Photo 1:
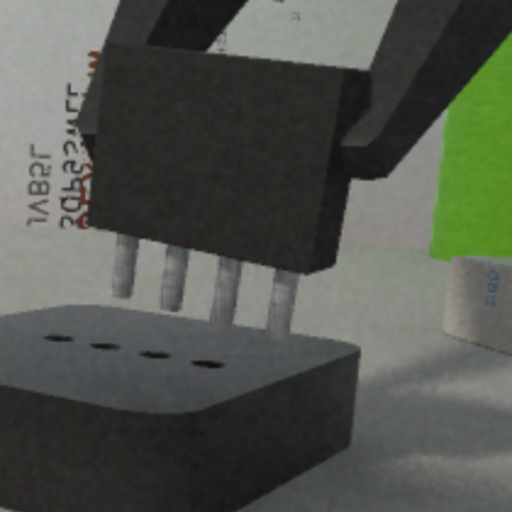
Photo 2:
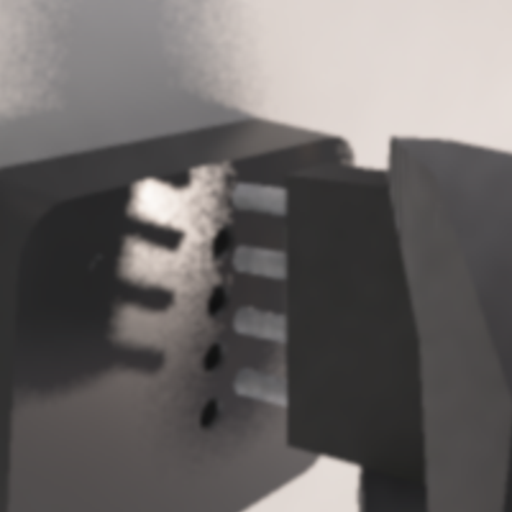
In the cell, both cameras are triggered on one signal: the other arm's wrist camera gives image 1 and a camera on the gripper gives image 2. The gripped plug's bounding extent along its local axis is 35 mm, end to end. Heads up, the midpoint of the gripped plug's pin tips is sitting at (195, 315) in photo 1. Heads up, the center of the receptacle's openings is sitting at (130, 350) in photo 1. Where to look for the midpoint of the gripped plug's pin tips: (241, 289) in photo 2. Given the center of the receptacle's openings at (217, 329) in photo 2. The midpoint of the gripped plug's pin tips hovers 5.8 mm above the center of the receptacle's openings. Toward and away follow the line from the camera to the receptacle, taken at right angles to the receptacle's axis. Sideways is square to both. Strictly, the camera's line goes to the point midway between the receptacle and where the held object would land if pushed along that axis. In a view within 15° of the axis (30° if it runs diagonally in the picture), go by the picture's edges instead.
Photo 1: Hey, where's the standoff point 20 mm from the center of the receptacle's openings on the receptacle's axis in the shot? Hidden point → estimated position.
(140, 207)
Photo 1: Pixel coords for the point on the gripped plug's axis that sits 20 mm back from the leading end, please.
(216, 169)
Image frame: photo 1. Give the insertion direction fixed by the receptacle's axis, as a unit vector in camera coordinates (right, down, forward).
[-0.05, 0.98, 0.18]
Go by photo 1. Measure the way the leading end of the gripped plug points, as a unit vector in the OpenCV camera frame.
[-0.10, 0.95, 0.28]
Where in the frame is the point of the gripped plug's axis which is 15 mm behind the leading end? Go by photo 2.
(342, 309)
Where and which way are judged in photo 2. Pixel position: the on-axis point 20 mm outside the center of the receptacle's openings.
(341, 377)
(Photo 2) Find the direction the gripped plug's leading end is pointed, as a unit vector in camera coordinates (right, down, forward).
[-0.83, -0.04, 0.56]
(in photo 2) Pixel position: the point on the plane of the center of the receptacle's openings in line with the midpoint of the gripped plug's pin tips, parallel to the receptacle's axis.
(206, 276)
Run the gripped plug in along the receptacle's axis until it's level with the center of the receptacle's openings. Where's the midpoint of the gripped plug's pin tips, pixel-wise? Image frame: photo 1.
(191, 356)
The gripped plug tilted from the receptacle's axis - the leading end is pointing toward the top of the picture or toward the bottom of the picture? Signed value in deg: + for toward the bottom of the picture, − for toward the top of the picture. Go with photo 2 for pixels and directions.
7
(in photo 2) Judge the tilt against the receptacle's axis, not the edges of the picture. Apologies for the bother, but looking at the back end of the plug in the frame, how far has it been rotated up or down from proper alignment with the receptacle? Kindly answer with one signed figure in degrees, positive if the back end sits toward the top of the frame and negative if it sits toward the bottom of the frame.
+7°
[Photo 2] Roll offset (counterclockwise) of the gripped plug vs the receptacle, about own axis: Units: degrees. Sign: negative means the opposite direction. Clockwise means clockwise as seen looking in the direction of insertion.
0
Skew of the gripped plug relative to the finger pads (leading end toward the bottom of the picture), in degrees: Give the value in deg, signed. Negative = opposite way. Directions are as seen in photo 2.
6
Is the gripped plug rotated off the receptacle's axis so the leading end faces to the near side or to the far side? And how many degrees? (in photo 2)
0°
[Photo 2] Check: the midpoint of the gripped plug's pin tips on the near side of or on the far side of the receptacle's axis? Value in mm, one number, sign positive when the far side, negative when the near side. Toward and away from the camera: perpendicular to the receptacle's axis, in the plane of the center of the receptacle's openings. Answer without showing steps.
-6.3
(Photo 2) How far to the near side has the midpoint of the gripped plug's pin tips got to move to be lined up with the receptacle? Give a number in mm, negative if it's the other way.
-6.3
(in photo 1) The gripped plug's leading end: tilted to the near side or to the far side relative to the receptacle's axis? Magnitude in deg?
Far side, 5°
